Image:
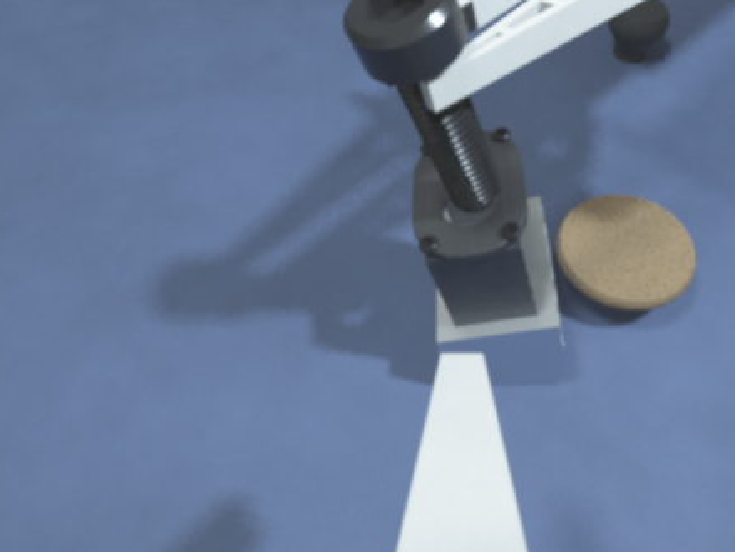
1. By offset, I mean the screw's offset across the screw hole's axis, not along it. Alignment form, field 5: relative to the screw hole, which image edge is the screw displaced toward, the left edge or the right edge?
Right edge
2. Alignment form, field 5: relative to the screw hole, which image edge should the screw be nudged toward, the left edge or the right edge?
Left edge
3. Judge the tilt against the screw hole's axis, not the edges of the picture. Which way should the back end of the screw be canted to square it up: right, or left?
It should be canted right.
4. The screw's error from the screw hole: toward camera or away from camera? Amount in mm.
Away from camera, 1.4 mm.
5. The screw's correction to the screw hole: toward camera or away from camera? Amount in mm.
Toward camera, 1.4 mm.
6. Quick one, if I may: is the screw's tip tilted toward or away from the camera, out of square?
Away
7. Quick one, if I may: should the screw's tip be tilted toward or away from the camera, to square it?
Toward
